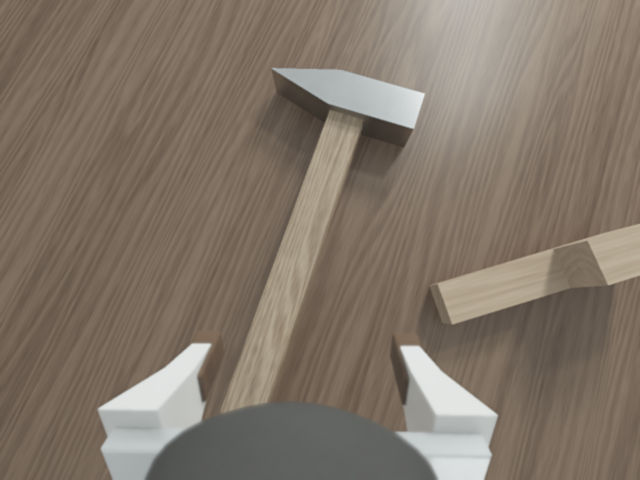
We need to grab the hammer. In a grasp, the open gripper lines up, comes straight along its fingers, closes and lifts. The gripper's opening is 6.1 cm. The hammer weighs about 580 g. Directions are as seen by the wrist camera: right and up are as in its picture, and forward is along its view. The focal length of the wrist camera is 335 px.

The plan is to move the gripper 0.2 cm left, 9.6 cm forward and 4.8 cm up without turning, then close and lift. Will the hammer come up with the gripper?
No

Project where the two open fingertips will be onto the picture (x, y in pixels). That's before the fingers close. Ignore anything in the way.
[262, 224] and [356, 225]

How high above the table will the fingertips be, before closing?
2.6 cm

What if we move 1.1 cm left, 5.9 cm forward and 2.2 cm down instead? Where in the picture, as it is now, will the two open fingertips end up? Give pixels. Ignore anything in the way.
[233, 349] and [346, 351]

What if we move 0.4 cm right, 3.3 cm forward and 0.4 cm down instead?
[253, 330] and [385, 331]

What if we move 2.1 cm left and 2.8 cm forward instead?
[195, 323] and [330, 325]

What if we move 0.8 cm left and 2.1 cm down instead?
[200, 400] and [367, 403]
